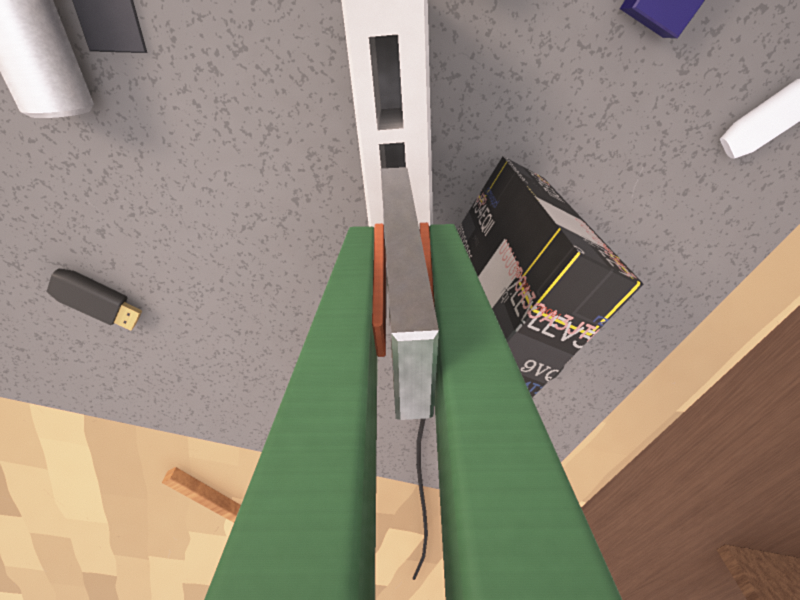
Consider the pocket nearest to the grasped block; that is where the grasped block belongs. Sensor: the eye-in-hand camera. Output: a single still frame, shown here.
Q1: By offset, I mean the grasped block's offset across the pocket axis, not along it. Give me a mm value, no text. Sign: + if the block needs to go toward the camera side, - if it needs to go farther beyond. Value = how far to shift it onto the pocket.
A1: 1.4

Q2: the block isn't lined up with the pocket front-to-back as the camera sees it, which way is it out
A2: back, away from the camera

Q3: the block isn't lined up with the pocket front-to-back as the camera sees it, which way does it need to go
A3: forward, toward the camera

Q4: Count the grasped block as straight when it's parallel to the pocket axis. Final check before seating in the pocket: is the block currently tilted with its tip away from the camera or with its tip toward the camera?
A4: It is tilted with its tip 5.8° toward the camera.

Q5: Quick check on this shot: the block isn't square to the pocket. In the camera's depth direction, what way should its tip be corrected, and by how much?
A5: Away from the camera, 5.8°

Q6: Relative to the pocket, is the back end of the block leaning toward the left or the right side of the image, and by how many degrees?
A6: Toward the right side, 3.4 degrees

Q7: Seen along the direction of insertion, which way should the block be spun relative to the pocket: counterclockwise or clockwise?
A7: It should be spun counterclockwise.

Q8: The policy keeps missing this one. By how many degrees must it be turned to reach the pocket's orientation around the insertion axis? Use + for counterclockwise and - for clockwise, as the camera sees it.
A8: 2.6°

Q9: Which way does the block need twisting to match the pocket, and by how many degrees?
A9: Counterclockwise, 2.6°
